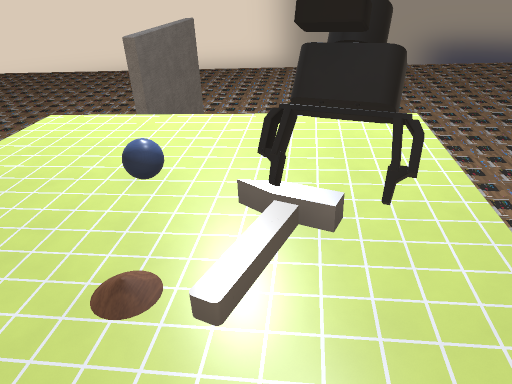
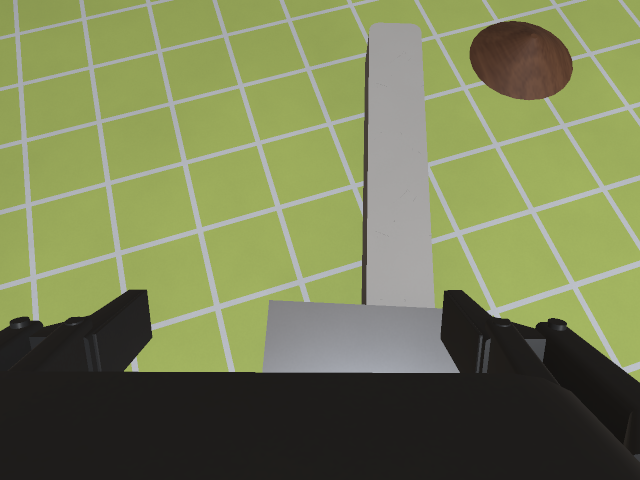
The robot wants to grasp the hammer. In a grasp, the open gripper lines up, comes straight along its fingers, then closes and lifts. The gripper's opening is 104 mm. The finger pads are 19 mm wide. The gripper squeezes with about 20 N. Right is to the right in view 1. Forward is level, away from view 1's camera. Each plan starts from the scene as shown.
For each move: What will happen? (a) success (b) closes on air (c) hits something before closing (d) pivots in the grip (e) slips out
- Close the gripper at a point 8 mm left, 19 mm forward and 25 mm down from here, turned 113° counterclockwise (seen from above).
d
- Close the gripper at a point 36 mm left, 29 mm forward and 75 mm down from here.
c
